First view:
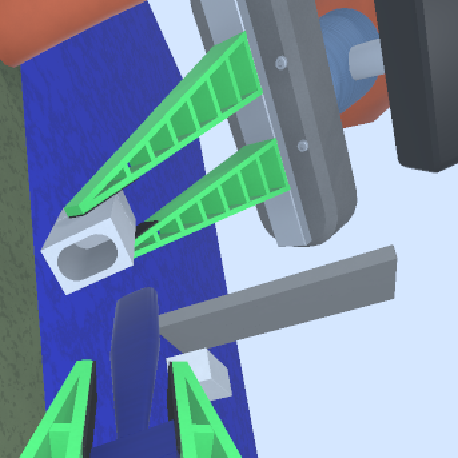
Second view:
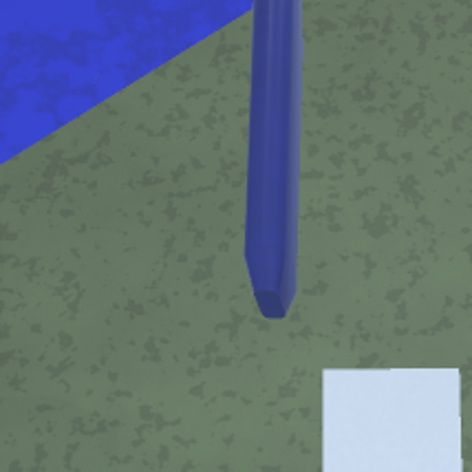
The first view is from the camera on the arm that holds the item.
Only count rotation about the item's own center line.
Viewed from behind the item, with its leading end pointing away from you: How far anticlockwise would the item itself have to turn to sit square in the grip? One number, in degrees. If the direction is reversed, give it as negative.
-24.4
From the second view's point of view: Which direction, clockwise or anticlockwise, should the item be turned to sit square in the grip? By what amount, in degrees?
anticlockwise, 24.4°
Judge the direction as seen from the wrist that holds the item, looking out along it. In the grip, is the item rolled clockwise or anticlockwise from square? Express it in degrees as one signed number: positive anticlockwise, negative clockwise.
+24.4
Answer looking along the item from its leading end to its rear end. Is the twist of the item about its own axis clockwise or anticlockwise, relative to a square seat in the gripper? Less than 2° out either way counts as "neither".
clockwise
